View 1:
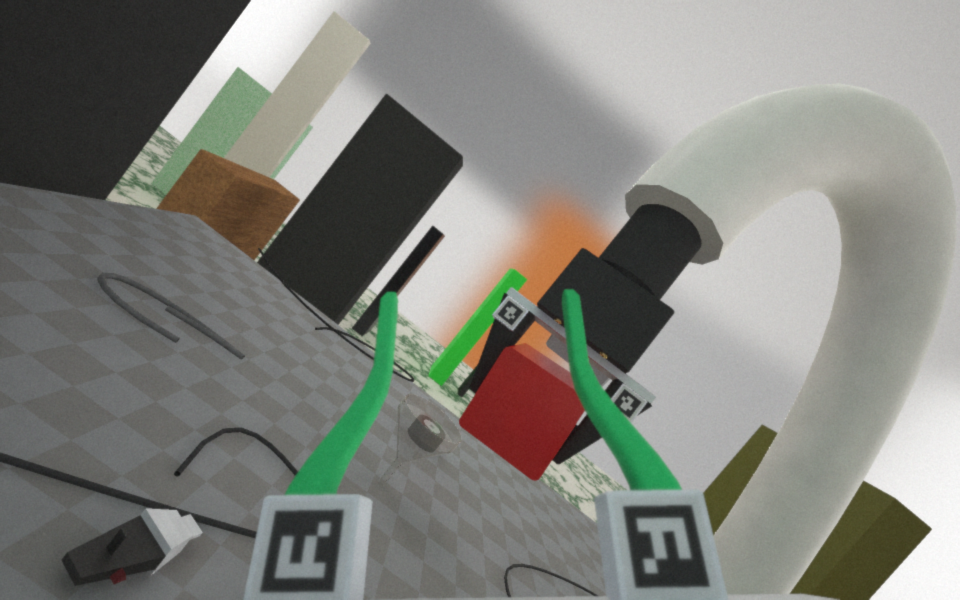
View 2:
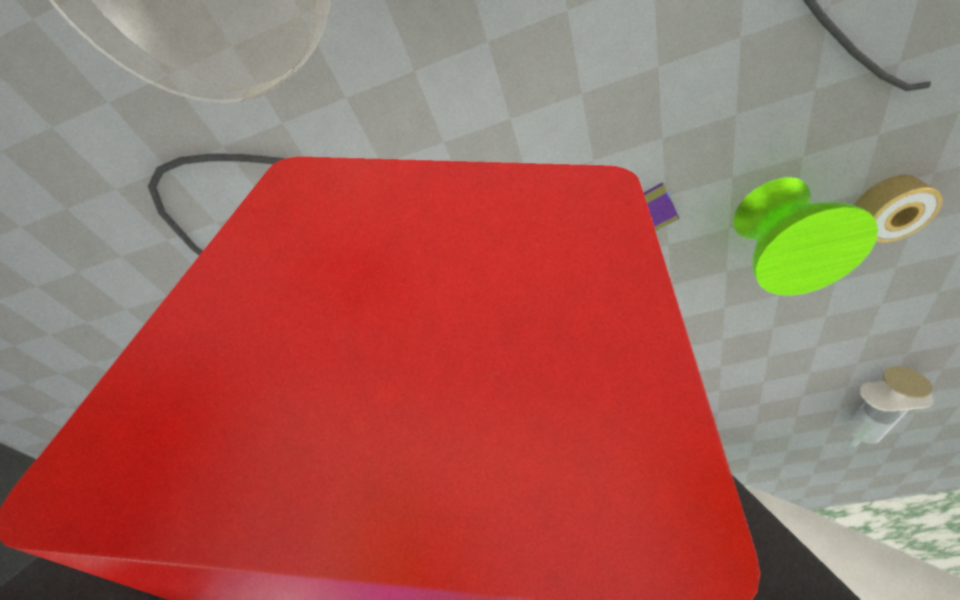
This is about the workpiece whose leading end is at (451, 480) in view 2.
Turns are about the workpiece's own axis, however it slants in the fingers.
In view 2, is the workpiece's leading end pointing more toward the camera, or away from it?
Away
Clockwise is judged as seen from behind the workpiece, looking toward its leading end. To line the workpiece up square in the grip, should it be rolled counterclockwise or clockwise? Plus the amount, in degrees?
Counterclockwise, 5°
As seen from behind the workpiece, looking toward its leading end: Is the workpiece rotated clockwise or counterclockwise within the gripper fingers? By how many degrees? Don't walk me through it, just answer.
Clockwise, 5°
